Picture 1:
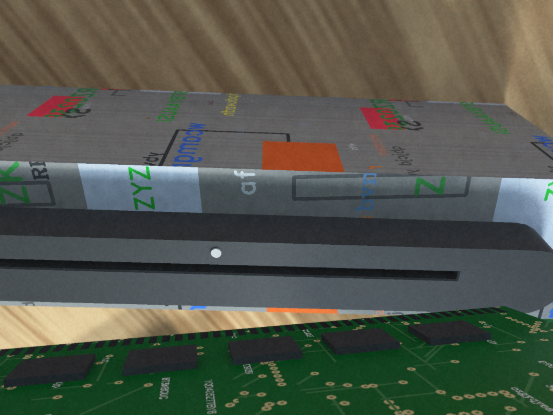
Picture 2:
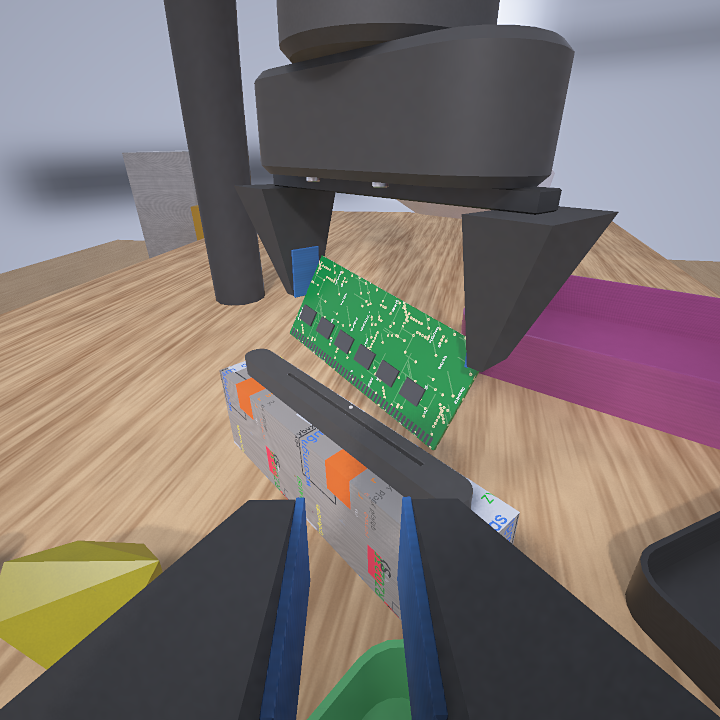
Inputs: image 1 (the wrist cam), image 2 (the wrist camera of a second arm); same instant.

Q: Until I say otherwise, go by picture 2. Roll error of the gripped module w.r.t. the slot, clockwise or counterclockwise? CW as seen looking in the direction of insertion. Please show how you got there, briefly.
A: Across its leading end, its midline runs from (293,335) to (428,446)
Matched to the slot, that would run from (295,336) to (426,446)
So it's rolled about 2° counterclockwise
Answer: counterclockwise
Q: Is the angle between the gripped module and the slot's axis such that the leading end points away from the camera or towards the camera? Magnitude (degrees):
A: towards, 10°
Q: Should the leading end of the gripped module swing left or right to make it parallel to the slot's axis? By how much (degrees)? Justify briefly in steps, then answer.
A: Leading end at (350,382)
30 mm back along its center line: (380,321)
If it were straight, that would be at (348,318)
The difference has a component of 32.6 px right
At about 2.44 px/mm, that's 32.6 / 2.44 = 13.4 mm
Its back end leans asin(13.4 / 30) = 27° that way, so its leading end points left
Answer: right, 27°
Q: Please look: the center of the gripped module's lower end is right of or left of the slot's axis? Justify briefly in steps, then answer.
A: Leading end at (350,382), slot at (344,411)
Gap along the axis ≈ 17.9 mm
Pushed straight in, it lands at (352,416)
Its miss has a component of 7.9 px right
Scale that way ≈ 2.18 px/mm
Offset = 7.9 / 2.18 = 3.6 mm
Answer: right
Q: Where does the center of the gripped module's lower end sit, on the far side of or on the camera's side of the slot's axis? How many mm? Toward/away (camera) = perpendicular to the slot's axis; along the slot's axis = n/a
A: camera's side, 4.8 mm
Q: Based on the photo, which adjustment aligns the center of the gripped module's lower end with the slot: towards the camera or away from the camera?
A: away
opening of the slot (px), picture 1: (216,269)
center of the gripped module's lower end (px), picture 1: (242,333)
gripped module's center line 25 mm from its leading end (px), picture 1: (265,391)
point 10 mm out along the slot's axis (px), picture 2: (343,392)
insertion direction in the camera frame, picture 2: [0.02, 0.88, 0.47]
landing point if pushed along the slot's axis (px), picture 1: (246,270)
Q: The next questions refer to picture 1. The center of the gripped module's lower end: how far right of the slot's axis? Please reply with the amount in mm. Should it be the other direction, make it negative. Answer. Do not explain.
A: 6.0
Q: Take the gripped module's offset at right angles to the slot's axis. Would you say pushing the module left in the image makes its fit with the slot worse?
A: No
